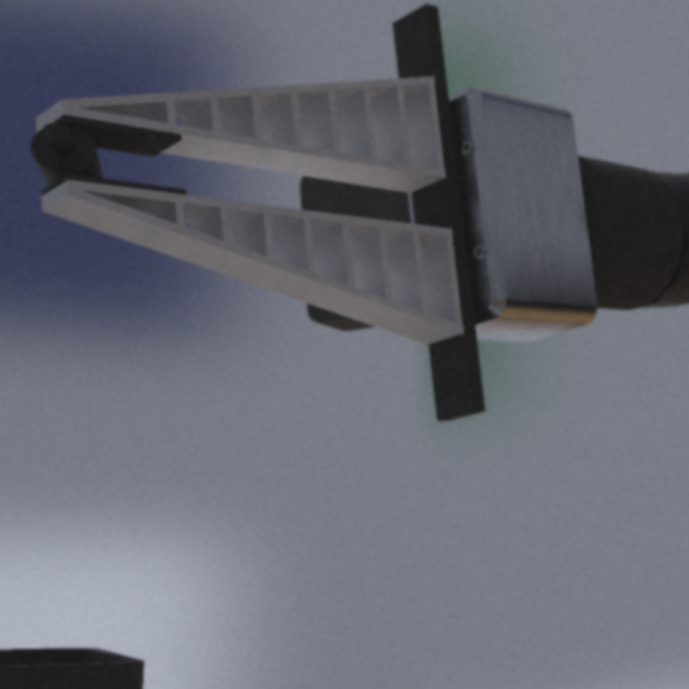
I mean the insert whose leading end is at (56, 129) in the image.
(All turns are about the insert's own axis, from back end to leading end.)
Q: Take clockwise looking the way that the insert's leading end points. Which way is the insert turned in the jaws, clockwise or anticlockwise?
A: anticlockwise
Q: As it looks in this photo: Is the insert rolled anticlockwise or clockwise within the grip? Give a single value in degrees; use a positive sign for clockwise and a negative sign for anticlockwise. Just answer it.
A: 16
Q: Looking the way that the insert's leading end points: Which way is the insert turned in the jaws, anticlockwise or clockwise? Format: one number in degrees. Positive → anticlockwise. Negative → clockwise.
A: 16
